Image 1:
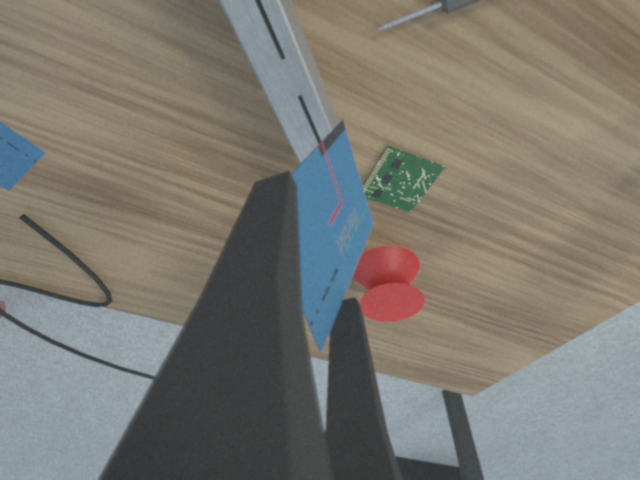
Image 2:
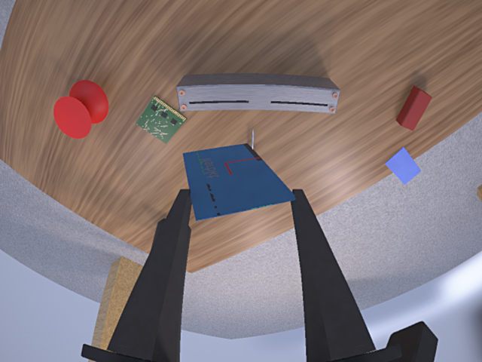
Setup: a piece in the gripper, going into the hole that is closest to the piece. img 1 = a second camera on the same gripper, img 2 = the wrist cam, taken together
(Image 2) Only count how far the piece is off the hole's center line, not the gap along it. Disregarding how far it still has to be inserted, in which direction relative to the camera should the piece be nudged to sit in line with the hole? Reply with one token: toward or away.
toward

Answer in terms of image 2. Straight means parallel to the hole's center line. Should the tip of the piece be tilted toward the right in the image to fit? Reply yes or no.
yes
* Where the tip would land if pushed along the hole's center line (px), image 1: [352, 127]
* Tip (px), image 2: [215, 148]
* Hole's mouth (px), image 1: [318, 139]
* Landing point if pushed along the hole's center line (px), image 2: [219, 121]
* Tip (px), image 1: [358, 175]
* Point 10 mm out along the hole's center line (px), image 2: [217, 106]
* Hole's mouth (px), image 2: [218, 101]
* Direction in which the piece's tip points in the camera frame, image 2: [-0.29, -0.48, 0.83]
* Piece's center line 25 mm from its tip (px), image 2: [222, 160]
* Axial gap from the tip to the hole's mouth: 45.4 mm

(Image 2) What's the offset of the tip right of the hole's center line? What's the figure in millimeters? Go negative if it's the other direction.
4.2

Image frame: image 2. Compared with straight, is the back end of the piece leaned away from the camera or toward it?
Toward the camera

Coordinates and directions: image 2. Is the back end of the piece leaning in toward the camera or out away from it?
toward
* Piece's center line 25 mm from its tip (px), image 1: [344, 198]

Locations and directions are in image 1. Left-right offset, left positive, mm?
-19.5 mm

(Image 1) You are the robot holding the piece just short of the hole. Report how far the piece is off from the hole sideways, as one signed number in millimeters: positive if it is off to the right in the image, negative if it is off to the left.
+19.5 mm
